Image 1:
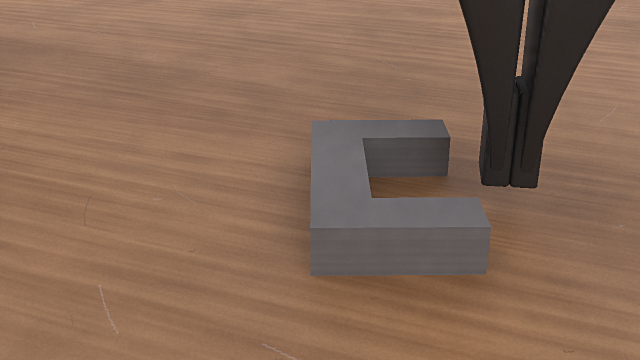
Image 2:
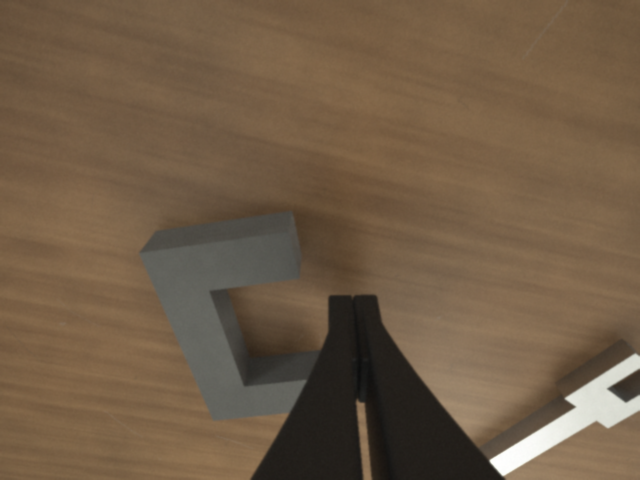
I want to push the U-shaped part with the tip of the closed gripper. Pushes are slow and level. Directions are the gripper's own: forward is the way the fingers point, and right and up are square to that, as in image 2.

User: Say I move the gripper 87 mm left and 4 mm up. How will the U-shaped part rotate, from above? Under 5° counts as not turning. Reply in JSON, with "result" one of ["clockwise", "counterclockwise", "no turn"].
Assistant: {"result": "counterclockwise"}

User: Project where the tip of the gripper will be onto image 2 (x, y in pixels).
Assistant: (112, 307)
